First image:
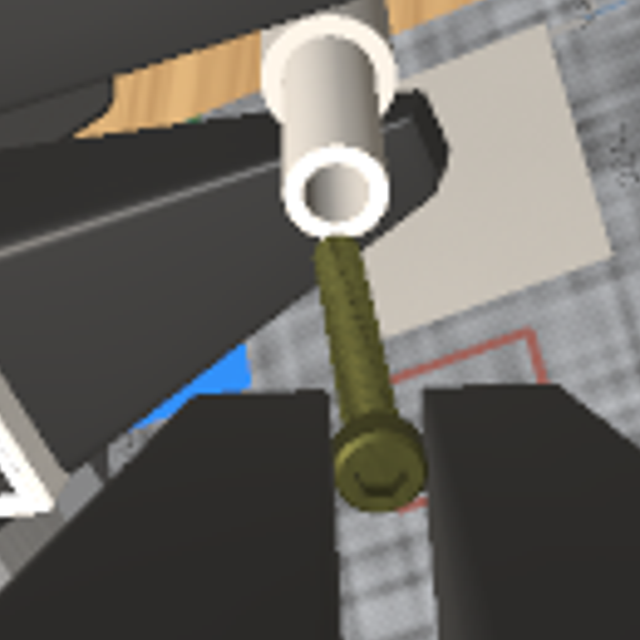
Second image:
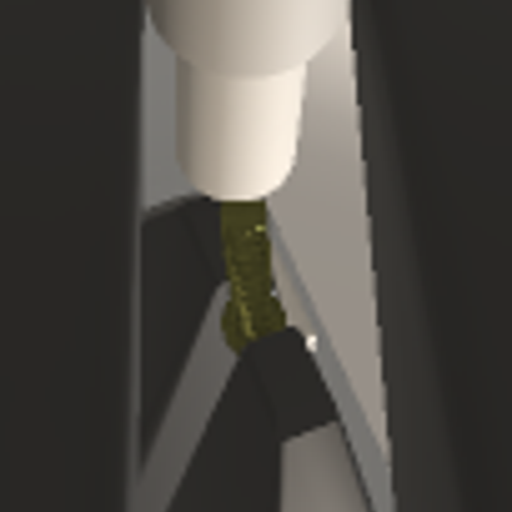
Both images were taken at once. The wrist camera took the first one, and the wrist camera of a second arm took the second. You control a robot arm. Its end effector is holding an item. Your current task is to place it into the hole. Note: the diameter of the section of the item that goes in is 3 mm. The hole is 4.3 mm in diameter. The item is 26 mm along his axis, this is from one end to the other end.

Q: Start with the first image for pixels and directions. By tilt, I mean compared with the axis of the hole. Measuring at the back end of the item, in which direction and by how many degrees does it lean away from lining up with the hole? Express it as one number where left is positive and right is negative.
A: -3°
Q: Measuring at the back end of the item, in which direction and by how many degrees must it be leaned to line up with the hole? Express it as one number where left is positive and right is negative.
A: +3°
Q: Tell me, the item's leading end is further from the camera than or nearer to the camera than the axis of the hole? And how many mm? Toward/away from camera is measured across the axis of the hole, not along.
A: Nearer, 1 mm
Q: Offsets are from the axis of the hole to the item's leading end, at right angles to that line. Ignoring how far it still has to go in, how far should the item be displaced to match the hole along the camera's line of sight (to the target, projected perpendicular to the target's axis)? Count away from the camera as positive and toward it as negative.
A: +1 mm
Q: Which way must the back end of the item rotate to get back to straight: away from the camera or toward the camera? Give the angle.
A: Away from the camera, 5°
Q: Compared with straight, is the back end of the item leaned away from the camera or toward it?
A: Toward the camera
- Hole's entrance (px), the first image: [336, 193]
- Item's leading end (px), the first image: [337, 254]
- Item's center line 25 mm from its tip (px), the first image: [379, 468]
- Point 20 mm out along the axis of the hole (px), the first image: [347, 362]
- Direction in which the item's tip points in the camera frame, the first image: [-0.06, -0.48, 0.88]
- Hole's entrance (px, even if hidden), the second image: [235, 145]
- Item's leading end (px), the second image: [243, 211]
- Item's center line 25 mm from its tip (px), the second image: [254, 326]
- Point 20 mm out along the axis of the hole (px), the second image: [226, 280]
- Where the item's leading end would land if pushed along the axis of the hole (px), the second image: [248, 144]
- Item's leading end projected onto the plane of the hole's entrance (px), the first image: [332, 183]
